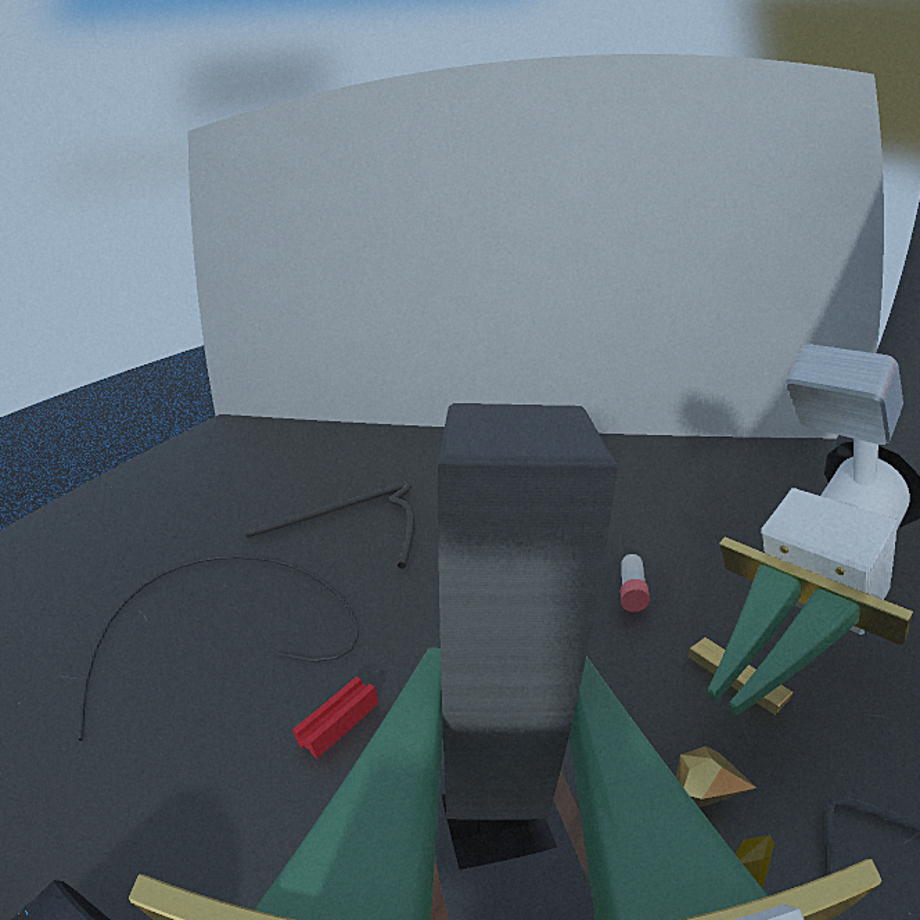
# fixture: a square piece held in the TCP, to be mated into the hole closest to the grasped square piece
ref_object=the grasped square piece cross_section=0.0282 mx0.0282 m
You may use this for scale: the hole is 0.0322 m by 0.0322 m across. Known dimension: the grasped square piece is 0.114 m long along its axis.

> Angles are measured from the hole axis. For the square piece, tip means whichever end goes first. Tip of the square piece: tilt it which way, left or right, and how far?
4° to the right
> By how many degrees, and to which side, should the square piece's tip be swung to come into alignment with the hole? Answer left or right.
4 degrees, right
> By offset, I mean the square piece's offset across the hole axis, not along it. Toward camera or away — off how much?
1.4 mm toward the camera.
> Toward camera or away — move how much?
1.4 mm away from the camera.
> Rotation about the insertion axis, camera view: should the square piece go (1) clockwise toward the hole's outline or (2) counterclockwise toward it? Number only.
2
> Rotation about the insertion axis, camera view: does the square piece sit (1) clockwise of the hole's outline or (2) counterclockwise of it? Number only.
1
